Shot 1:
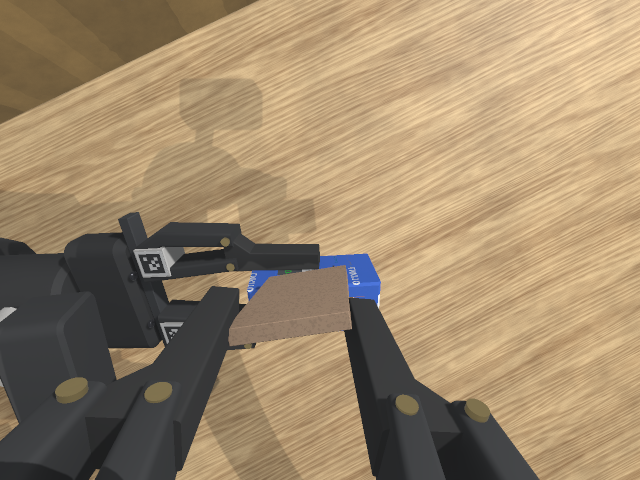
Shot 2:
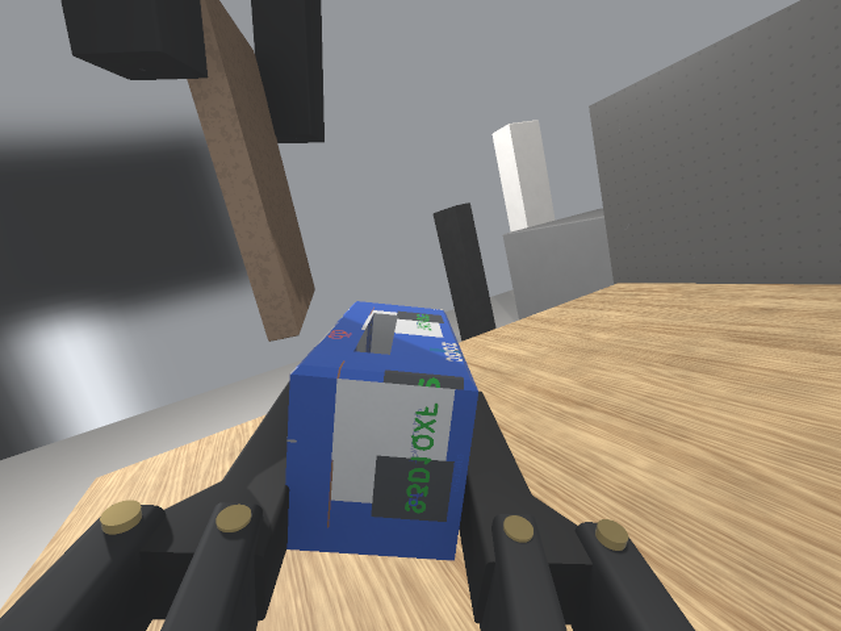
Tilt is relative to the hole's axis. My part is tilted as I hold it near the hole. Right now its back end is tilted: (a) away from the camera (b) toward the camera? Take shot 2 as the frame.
b

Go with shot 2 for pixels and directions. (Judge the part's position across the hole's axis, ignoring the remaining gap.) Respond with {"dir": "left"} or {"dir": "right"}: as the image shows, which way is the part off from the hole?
{"dir": "left"}

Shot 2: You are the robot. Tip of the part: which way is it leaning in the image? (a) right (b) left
a

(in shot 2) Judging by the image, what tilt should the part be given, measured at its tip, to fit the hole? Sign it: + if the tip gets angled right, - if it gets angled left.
-16°
